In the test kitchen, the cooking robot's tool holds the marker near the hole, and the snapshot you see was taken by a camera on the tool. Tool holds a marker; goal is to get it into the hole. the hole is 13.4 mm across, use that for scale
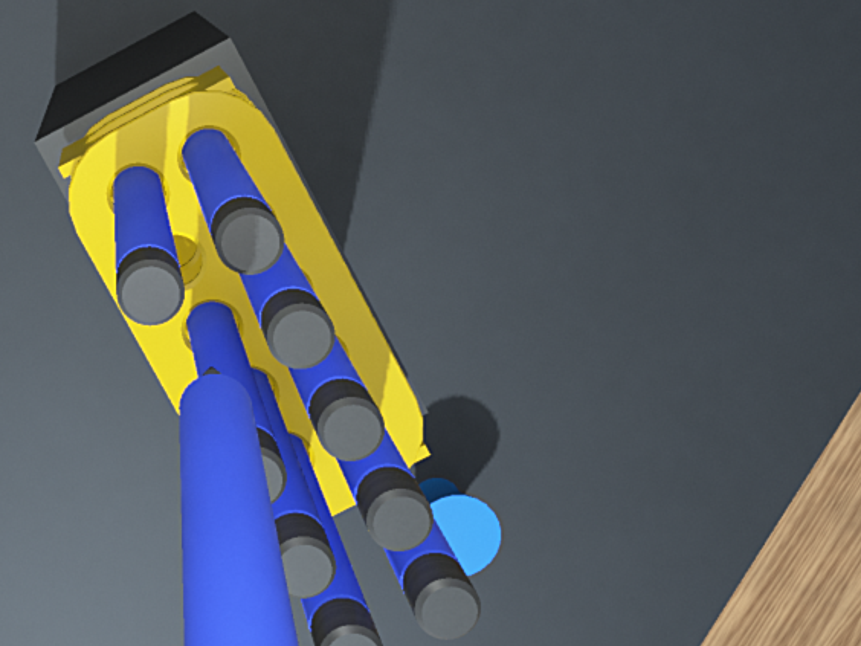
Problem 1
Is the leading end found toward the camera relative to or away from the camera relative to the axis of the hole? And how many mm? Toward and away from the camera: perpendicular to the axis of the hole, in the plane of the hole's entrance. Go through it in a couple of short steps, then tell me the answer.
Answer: Leading end at (211, 369), hole at (175, 262)
Gap along the axis ≈ 67.3 mm
Pushed straight in, it lands at (183, 258)
Its miss has a component of 2.2 px toward the camera
Scale that way ≈ 3.94 px/mm
Offset = 2.2 / 3.94 = 0.6 mm
Final answer: 0.6 mm toward
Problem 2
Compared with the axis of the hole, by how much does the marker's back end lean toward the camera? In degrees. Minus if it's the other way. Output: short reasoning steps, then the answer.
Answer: If it were straight, the marker would be seen about 24° from end-on
It's seen about 21° from end-on
Its back end leans 24 - 21 = 3° toward the camera, so its leading end points away from the camera
Final answer: +3
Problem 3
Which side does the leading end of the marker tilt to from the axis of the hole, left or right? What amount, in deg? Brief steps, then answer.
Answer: Leading end at (211, 369)
50 mm back along its center line: (226, 510)
If it were straight, that would be at (249, 522)
The difference has a component of 19.2 px left
At about 7.51 px/mm, that's 19.2 / 7.51 = 2.6 mm
Its back end leans asin(2.6 / 50) = 3° that way, so its leading end points right
Final answer: 3 deg right
